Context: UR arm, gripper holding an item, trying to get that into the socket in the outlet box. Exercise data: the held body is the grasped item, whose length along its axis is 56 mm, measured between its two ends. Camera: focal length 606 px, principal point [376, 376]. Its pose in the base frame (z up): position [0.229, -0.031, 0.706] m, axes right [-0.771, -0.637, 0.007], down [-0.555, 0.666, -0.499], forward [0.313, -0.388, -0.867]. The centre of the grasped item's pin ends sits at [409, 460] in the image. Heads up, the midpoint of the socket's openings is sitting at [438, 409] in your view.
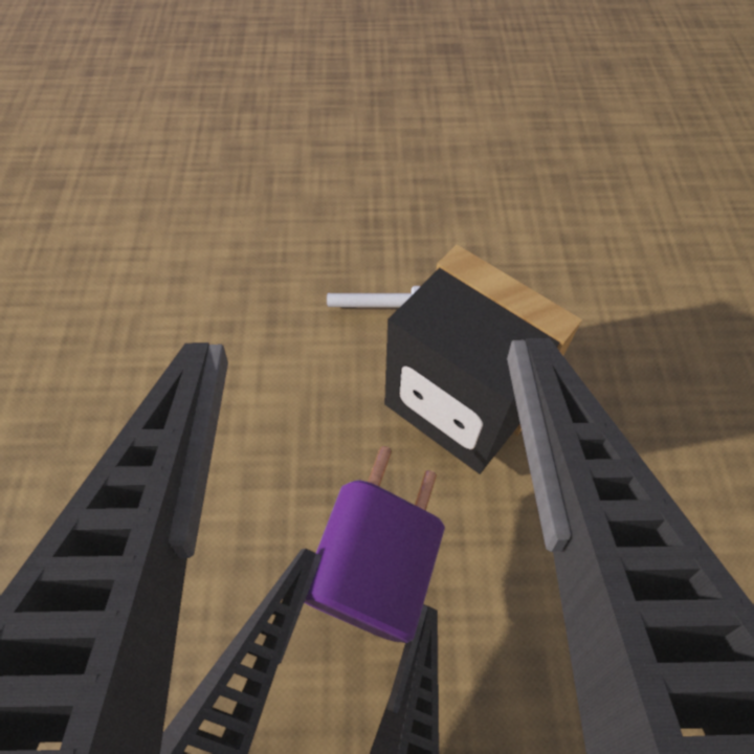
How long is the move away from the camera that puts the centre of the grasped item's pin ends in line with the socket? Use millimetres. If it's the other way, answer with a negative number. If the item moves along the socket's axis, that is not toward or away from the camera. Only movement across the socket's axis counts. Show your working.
Tip at [409, 460], socket at [438, 409]
Gap along the axis ≈ 23.8 mm
Pushed straight in, it lands at [449, 413]
Its miss has a component of 3.5 px nearer to the camera
Scale that way ≈ 1.13 px/mm
Offset = 3.5 / 1.13 = 3.1 mm
Final answer: 3.1
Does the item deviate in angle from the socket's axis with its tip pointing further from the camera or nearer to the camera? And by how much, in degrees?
6° further
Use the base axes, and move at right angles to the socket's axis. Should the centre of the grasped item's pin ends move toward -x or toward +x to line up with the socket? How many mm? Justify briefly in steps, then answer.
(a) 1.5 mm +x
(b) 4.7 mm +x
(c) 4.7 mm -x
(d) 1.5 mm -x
Move to the right ≈ -4.1 mm, along [-0.98, 0.00, -0.21]
Move further from the camera ≈ 3.1 mm, along [0.21, 0.00, -0.98]
x: -4.1 × -0.98 + 3.1 × 0.21 = 4.7 mm
Final answer: b
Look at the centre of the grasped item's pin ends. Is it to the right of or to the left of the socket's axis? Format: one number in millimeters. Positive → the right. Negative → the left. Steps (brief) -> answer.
Tip at [409, 460], socket at [438, 409]
Gap along the axis ≈ 23.8 mm
Pushed straight in, it lands at [449, 413]
Its miss has a component of 11.1 px to the right
Scale that way ≈ 2.73 px/mm
Offset = 11.1 / 2.73 = 4.1 mm
Final answer: 4.1
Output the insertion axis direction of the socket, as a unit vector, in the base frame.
[0.00, -1.00, 0.00]
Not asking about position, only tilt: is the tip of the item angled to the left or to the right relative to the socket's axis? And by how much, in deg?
20° left
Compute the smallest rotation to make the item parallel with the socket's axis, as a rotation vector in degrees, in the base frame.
[-1, 0, -21]
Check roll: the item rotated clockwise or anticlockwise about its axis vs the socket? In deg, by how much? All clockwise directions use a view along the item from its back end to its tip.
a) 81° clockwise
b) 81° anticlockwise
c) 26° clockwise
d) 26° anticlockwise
c
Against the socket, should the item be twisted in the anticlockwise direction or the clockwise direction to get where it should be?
anticlockwise
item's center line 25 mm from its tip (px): [386, 526]
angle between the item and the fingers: 0°
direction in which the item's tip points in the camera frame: [0.32, -0.81, 0.49]
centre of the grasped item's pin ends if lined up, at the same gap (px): [398, 455]
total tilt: 21°
